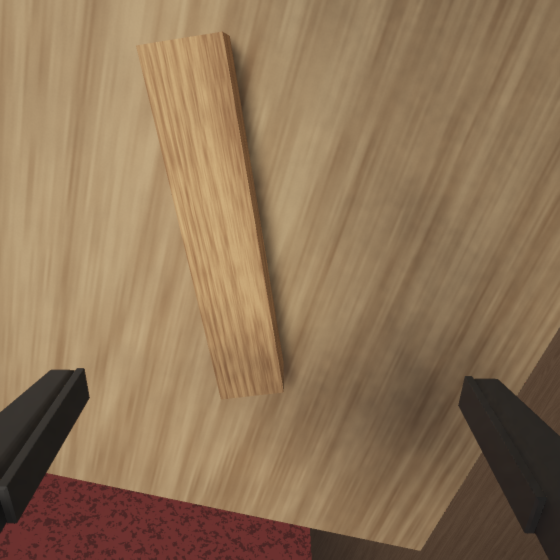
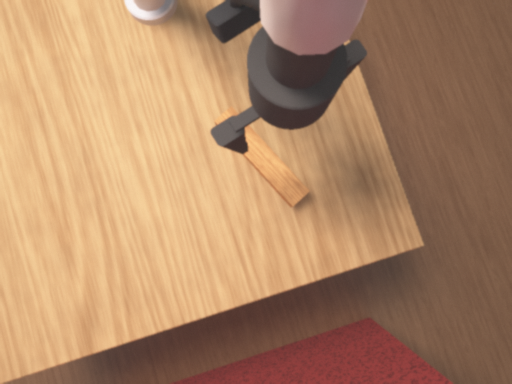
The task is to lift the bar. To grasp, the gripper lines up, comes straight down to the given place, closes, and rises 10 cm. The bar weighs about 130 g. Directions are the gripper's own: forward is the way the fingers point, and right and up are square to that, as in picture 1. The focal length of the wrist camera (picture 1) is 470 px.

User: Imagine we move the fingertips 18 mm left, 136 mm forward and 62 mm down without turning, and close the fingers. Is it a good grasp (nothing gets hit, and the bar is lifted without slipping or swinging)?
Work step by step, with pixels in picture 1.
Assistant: Open fingertips: (157, 328) and (334, 332)
Their height above the table: 9 mm
Way in: clear.
The fingers overlap it by 21 mm from their tips.
Width at the pads: 39 mm
Once gripped, the pads press on it about 10° from head-on.
Weight: about 130 g
Center of mass: (224, 236), 62 mm horizontally from the middle of where it's gripped
The pads can hold that.
Answer: Yes.
